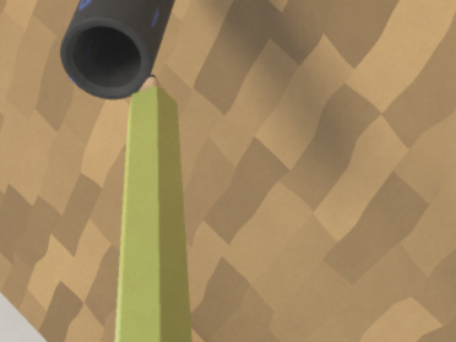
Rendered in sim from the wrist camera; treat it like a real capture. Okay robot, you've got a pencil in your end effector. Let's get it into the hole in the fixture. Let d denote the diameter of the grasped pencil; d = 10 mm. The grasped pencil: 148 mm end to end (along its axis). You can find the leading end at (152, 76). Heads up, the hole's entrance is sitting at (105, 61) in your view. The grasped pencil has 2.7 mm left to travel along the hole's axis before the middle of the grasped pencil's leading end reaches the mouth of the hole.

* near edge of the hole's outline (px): (114, 32)
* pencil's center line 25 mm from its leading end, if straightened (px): (128, 151)
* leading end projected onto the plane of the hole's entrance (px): (154, 68)
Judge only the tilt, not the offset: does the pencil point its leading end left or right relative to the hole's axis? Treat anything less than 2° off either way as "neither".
left
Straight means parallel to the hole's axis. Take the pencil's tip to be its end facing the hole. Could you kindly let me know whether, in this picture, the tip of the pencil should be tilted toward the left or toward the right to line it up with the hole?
The tip should be tilted toward the right.
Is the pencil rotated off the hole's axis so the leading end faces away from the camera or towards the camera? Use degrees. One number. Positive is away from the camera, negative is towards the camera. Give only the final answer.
+20
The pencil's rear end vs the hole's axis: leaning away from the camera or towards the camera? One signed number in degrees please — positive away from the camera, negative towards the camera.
-20
